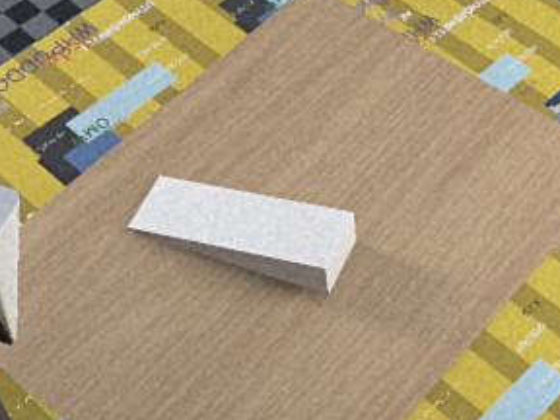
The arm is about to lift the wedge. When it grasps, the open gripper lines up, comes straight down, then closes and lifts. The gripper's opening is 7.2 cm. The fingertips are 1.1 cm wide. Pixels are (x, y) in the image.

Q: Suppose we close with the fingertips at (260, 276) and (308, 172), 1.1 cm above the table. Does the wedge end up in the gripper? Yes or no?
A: Yes
